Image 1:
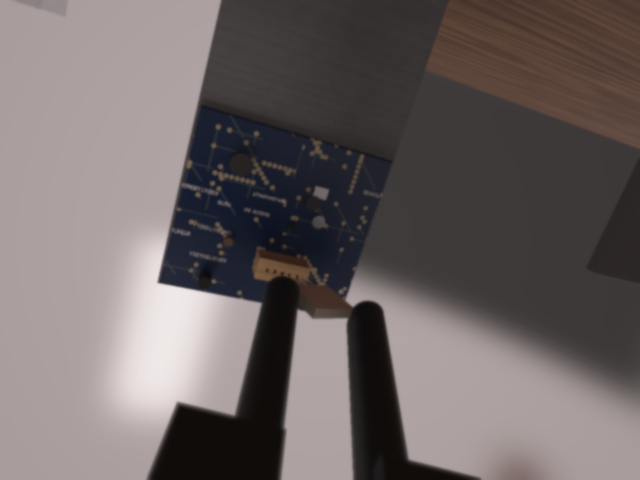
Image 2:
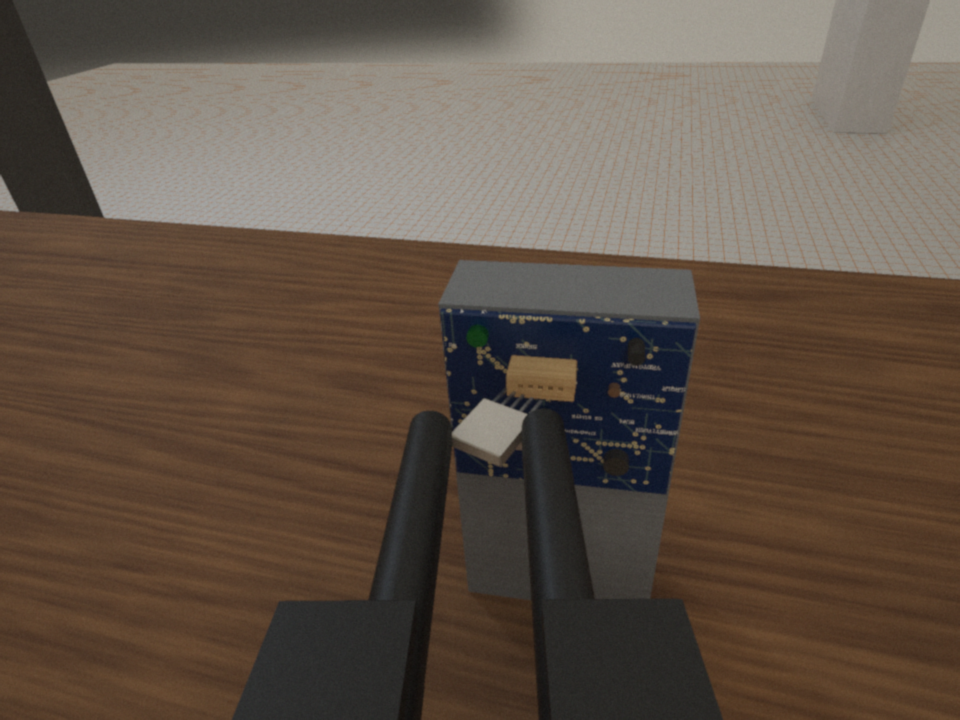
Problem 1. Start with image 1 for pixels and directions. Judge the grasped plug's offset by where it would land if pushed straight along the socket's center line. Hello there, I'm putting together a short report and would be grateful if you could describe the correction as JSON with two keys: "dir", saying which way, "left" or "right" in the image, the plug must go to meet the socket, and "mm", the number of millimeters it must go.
{"dir": "left", "mm": 3.4}

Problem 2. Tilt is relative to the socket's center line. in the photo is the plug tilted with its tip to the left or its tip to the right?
left

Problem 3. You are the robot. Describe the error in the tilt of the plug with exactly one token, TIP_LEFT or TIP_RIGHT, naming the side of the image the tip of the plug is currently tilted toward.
TIP_LEFT

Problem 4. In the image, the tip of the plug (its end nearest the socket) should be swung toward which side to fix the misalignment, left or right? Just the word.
right

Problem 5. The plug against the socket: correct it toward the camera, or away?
toward the camera

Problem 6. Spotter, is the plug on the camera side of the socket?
No

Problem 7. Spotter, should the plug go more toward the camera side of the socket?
Yes

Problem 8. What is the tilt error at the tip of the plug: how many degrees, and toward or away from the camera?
12° toward the camera

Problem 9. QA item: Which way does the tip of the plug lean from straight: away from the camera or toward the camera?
The tip leans 12° toward the camera.
